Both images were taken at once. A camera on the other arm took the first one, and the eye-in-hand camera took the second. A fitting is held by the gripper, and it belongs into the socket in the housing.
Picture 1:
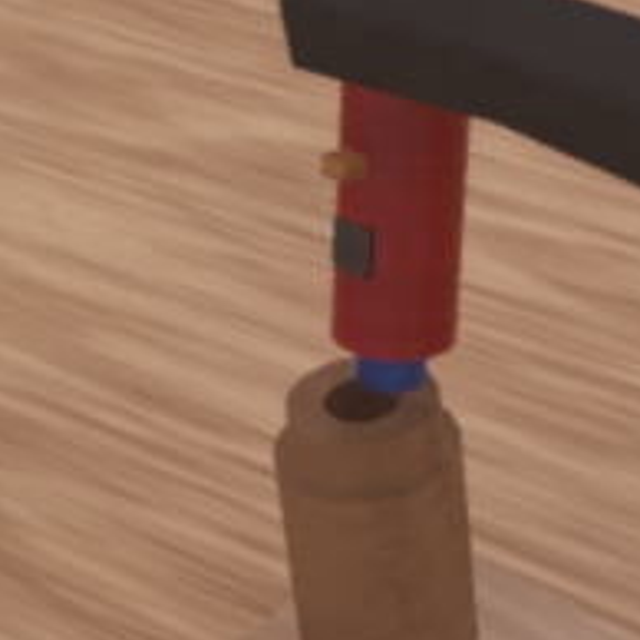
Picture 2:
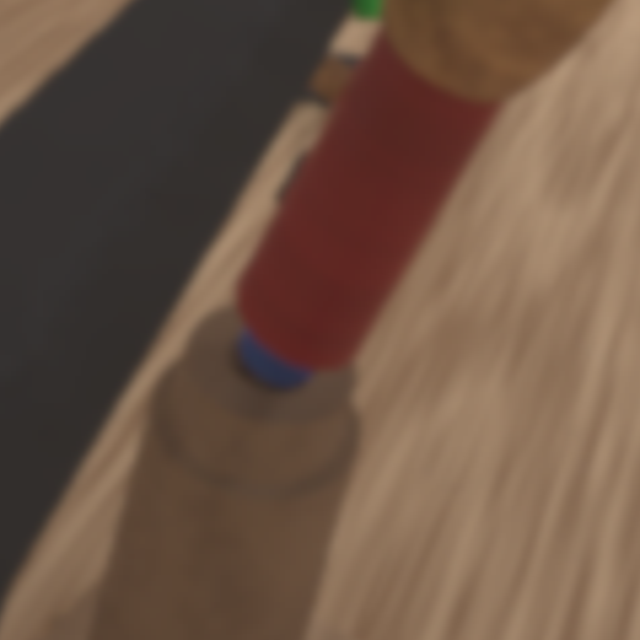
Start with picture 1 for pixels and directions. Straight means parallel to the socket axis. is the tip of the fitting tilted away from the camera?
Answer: no
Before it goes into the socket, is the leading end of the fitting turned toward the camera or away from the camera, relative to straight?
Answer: toward
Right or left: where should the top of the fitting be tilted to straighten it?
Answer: left
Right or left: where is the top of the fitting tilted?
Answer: right
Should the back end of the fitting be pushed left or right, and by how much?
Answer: Left, 8°
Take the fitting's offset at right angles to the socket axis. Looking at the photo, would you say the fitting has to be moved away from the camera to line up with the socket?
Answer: Yes
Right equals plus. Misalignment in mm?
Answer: 3.4 mm
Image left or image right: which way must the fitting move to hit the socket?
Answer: Image left
